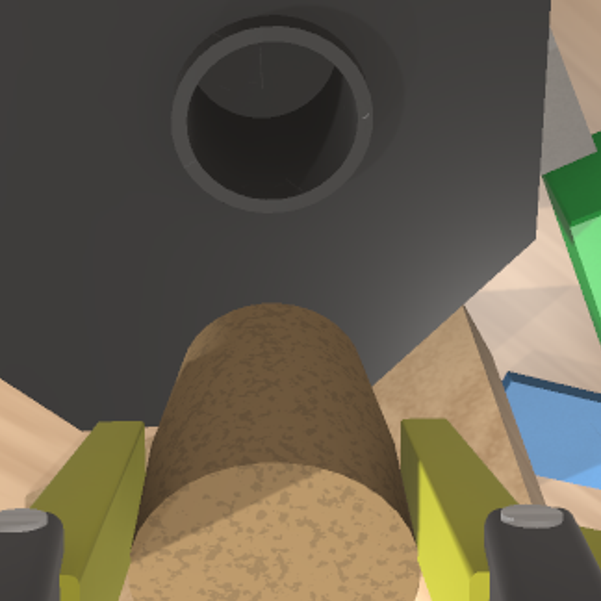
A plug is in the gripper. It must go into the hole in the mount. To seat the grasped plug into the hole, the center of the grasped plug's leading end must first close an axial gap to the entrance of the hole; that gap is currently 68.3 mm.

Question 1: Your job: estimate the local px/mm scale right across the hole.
6.1

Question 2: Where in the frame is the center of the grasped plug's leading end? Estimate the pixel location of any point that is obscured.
[272, 380]

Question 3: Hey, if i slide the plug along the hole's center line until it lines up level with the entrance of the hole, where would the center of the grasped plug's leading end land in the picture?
[249, 143]

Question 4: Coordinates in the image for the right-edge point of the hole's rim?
[357, 113]

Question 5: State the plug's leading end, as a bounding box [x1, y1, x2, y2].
[181, 303, 363, 452]

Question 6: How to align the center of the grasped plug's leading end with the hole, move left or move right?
Right

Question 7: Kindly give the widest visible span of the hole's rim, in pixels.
171

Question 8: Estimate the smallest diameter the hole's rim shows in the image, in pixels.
157

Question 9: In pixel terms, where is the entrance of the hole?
[272, 123]

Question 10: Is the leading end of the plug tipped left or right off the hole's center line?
Right

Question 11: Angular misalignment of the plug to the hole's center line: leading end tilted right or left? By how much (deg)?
3° right

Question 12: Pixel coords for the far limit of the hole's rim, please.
[280, 199]

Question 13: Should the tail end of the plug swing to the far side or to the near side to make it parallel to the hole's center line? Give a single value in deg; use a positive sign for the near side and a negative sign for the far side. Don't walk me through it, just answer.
0

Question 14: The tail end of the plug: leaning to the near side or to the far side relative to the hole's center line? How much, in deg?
0°

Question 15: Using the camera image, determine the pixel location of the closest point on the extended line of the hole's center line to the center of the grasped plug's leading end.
[303, 356]

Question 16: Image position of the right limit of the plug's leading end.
[363, 373]

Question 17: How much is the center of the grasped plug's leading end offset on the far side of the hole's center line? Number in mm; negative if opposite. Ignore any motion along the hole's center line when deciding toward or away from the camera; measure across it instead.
3.1

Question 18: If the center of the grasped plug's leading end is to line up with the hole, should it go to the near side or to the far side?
Near side

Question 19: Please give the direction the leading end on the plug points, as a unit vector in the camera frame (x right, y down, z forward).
[0.00, -0.53, 0.85]

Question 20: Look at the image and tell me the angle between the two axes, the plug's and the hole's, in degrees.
3

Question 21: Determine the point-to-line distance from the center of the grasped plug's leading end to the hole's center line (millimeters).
5.1
